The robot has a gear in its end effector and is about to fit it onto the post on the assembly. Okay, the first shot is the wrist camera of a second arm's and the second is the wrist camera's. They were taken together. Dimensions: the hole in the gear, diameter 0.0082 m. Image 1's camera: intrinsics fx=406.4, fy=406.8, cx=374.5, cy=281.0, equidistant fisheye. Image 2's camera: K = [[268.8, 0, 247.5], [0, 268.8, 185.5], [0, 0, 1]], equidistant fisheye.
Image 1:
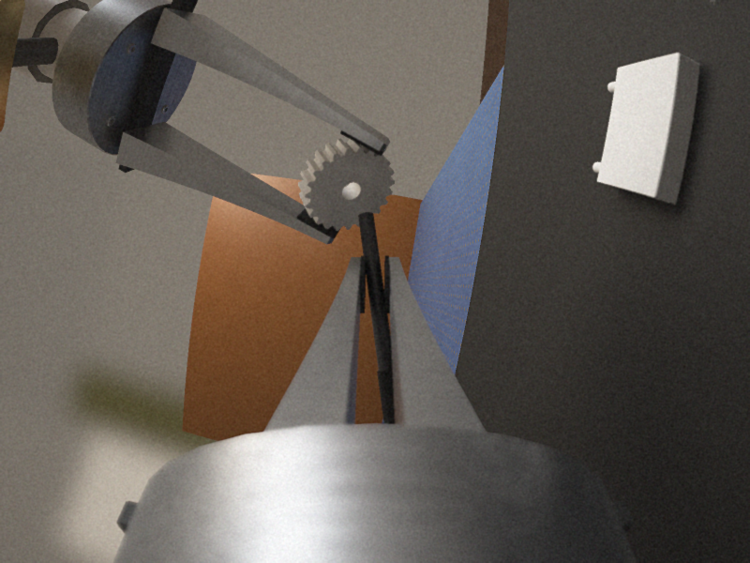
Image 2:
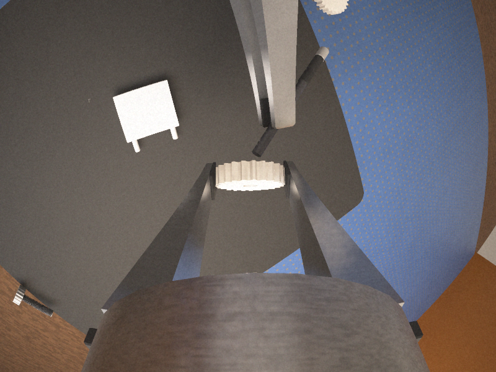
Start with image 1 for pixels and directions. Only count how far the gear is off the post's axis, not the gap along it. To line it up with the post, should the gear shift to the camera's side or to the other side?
the other side
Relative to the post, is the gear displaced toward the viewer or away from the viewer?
Toward the viewer
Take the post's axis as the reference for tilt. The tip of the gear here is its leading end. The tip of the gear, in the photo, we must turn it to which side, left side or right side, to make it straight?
left
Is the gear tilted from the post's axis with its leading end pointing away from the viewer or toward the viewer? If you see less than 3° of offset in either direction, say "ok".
toward
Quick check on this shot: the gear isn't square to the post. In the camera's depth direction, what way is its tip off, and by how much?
Toward the camera, 28.2°
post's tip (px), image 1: (365, 215)
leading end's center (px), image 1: (351, 191)
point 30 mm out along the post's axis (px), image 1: (357, 152)
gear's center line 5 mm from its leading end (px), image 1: (347, 185)
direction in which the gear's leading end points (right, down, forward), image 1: [0.41, 0.66, -0.63]
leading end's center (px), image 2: (249, 168)
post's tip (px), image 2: (256, 154)
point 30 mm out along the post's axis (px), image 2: (229, 195)
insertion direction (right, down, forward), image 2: [0.52, -0.83, 0.19]
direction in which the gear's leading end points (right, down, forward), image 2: [-0.02, -0.99, 0.16]
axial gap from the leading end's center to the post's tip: 11.0 mm
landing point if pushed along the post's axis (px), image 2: (259, 153)
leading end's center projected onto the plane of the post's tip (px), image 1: (354, 215)
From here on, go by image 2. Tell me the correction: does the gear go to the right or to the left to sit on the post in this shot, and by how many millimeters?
To the left, 1.5 millimeters
